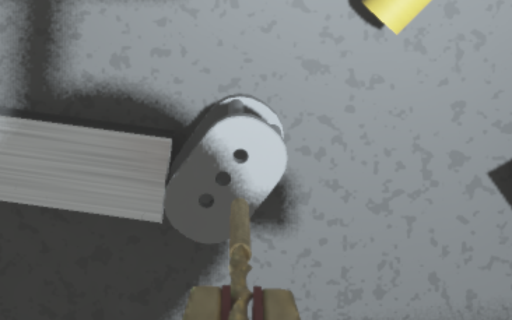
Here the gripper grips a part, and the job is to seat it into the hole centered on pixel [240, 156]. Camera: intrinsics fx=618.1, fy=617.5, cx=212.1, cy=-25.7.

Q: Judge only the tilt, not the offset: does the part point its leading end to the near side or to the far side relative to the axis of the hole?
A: Far side
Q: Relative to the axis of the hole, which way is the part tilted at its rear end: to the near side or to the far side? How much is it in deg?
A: Near side, 12 deg
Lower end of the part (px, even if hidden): (239, 206)
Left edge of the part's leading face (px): (232, 206)
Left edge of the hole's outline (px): (232, 156)
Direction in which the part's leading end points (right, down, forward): [0.04, 0.04, 1.00]
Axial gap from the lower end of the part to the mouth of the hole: 31.9 mm
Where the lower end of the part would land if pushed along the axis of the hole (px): (239, 146)
